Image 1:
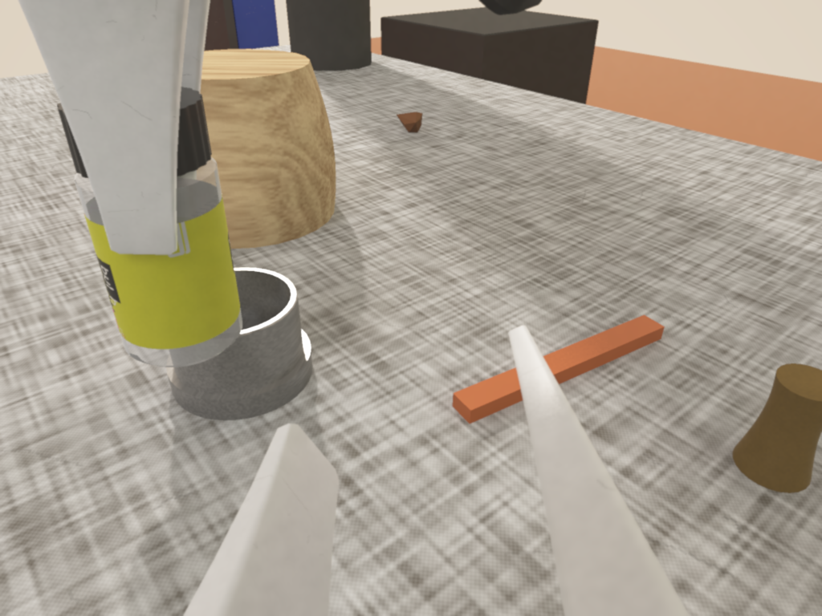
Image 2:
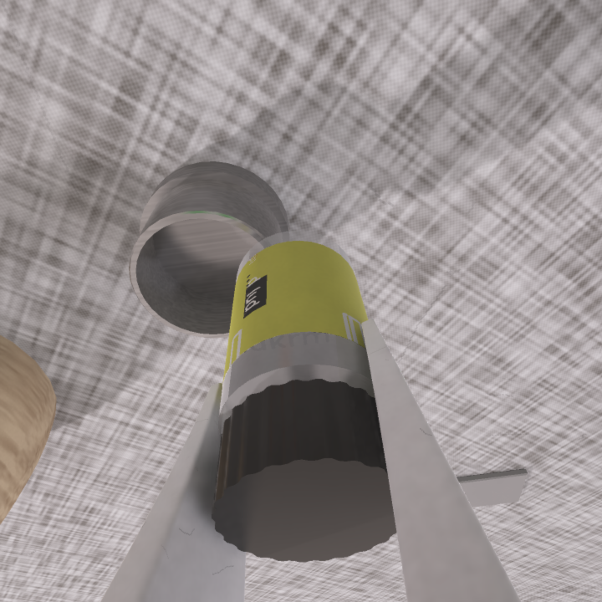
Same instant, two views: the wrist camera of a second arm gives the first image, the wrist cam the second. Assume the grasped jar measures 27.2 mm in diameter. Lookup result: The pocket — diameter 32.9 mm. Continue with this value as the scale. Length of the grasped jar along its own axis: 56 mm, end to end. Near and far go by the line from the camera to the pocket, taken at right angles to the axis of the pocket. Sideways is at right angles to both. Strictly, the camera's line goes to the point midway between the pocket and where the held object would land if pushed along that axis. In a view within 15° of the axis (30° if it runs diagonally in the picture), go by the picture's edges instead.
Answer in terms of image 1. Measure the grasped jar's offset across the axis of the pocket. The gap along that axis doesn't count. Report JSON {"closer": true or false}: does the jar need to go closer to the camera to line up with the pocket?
{"closer": false}
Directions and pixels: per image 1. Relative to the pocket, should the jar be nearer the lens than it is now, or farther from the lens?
Farther
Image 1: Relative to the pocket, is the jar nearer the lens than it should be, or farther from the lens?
Nearer
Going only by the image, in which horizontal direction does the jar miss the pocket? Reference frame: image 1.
Leftward
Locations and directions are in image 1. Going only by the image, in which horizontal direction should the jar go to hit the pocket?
Rightward
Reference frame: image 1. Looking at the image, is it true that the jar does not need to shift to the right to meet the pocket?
No
